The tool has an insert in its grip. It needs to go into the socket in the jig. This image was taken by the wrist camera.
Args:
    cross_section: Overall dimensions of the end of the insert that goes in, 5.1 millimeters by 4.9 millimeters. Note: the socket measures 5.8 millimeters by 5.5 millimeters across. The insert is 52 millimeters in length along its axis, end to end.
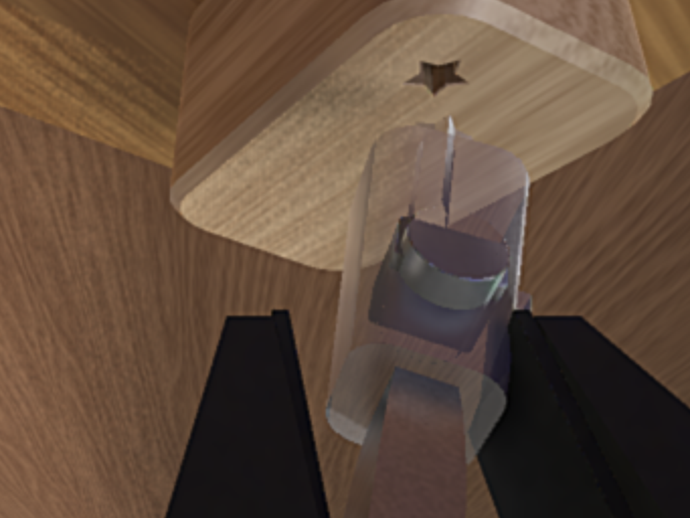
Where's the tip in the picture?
[441, 135]
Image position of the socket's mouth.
[436, 77]
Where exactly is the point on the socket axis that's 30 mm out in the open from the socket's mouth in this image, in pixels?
[464, 380]
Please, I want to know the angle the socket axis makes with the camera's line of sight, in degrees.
52.4
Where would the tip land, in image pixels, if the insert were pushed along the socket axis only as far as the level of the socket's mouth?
[435, 77]
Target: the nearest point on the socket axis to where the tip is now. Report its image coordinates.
[441, 135]
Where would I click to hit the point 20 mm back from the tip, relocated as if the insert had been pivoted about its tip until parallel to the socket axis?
[460, 341]
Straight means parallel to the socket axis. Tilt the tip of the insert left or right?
Left
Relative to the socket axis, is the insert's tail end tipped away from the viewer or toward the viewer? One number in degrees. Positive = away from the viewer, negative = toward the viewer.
-20.5
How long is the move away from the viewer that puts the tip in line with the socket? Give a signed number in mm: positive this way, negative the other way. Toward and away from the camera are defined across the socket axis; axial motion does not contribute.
-0.1
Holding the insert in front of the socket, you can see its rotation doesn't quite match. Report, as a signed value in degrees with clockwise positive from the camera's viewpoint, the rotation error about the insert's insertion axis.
-24.9 degrees
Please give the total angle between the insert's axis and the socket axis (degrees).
21.5
